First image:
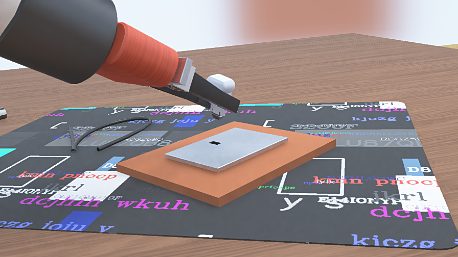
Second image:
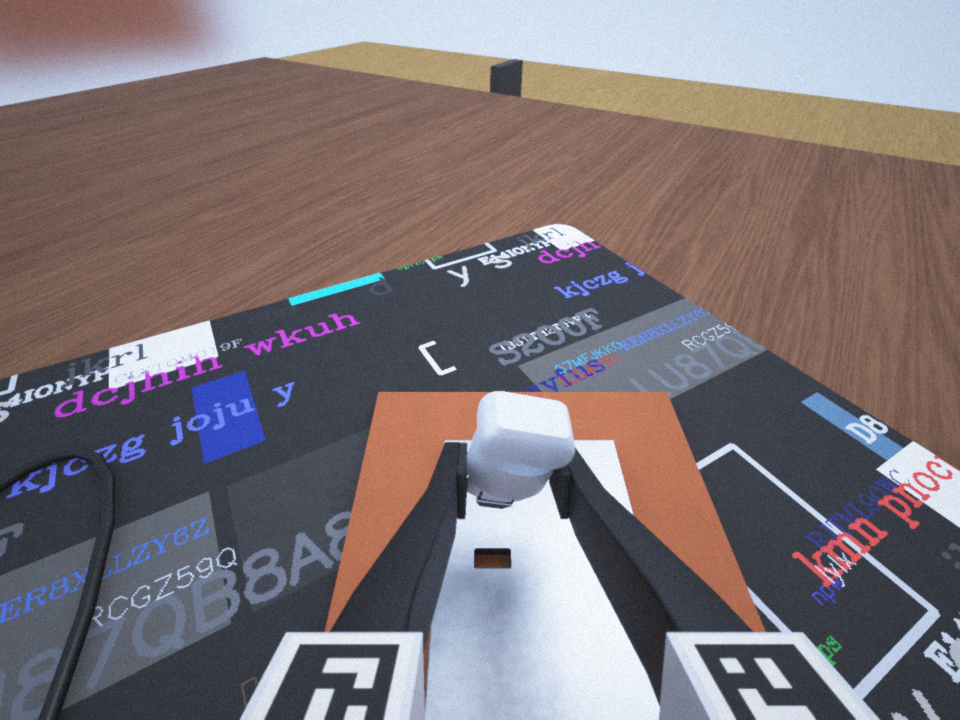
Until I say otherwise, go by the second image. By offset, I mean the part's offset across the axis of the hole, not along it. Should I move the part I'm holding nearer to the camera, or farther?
I should move it nearer.

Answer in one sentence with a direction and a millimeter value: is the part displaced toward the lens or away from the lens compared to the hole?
It is displaced 6 mm away from the lens.

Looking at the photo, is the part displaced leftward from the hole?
Yes

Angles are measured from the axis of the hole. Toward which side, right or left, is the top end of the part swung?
right

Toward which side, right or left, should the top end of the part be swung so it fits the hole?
left

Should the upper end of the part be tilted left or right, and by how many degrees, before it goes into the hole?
Left, 14 degrees
